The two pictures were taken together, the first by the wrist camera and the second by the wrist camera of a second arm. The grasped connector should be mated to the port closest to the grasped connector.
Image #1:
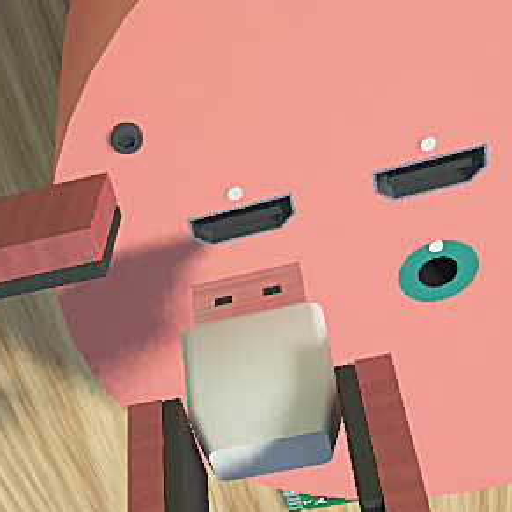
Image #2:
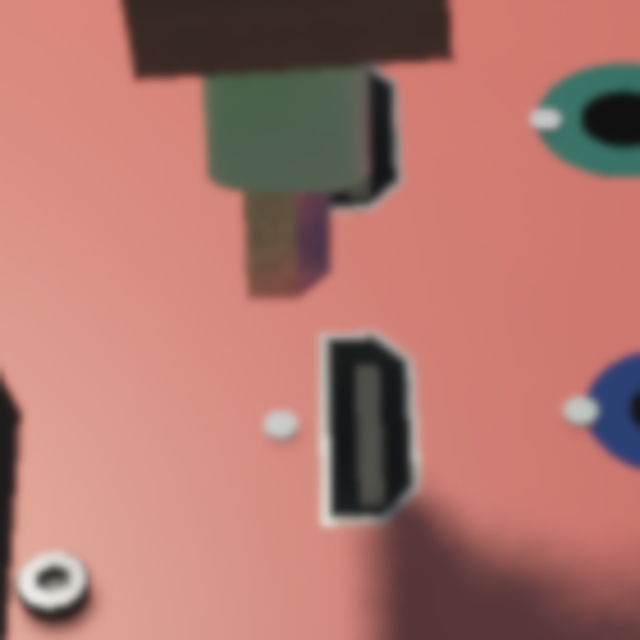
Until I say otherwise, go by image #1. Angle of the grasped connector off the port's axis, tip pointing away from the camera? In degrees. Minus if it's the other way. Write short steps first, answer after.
If it were straight, the grasped connector would be seen about 41° from end-on
It's seen about 44° from end-on
Its rear end leans 44 - 41 = 3° further from the camera, so its tip points nearer to the camera
=> -3

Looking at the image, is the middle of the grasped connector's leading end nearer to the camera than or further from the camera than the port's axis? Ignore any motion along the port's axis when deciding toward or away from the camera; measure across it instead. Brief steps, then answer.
Image #1: tip at (247, 284), port at (242, 222)
Image #2: tip at (291, 212), port at (369, 424)
Let g be the gap along the axis, d the offset away from image #1's camera, and s the offset to the right in image #1
s ≈ -0.4 mm
In image #1 it looks 7.9 mm out along the axis: 0.61 g + 0.79 d = 7.9
In image #2 it looks -3.5 mm across the axis (right is positive): 0.99 d + 0.13 s = -3.5
Solving: g = 17.5 mm, d = -3.5 mm
=> Nearer

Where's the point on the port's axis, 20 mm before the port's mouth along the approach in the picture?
(254, 316)

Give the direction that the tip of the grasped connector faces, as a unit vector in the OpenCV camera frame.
[-0.02, -0.80, 0.60]

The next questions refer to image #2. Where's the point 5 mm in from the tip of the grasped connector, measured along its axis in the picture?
(289, 144)

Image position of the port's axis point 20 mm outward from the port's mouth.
(353, 178)

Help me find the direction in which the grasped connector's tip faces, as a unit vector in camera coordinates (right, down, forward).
[0.04, 0.70, 0.71]

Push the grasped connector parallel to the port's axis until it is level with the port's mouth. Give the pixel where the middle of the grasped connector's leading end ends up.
(310, 427)

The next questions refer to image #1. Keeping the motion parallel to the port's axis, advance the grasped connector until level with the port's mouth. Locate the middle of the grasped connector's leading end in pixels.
(237, 202)
